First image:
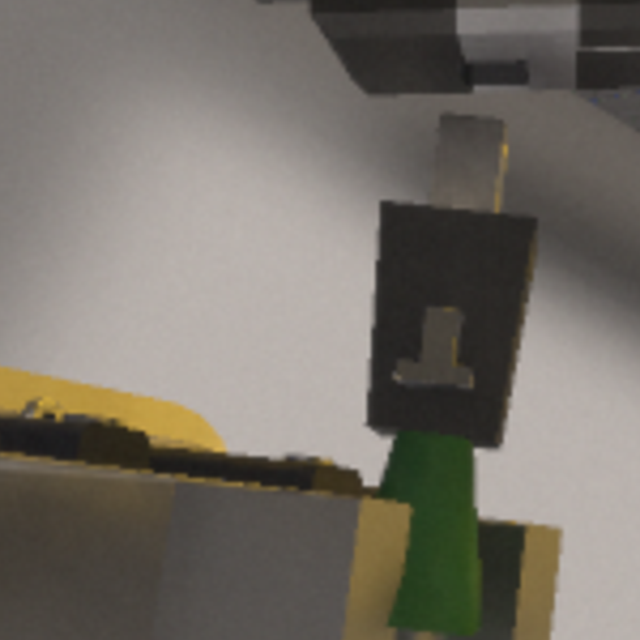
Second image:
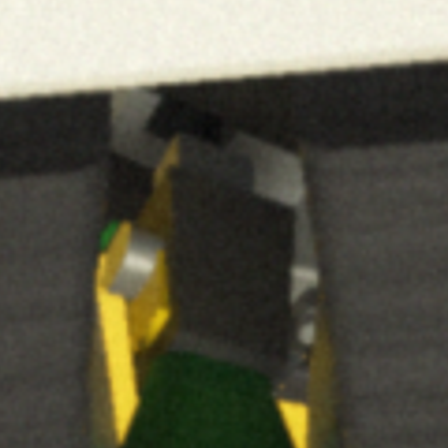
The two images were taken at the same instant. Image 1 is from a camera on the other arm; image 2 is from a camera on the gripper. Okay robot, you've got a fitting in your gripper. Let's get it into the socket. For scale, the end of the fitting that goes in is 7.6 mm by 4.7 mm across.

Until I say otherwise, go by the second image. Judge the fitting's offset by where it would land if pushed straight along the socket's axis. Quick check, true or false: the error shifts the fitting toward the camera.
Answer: True
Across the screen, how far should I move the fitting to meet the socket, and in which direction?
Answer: 2 mm to the left
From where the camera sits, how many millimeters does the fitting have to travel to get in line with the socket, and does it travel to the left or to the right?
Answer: 2 mm, to the left
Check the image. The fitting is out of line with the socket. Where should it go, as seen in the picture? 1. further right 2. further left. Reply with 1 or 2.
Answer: 2
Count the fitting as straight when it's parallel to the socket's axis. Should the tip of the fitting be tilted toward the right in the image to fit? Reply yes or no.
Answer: yes
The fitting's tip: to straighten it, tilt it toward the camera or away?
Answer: Toward, by 5°.
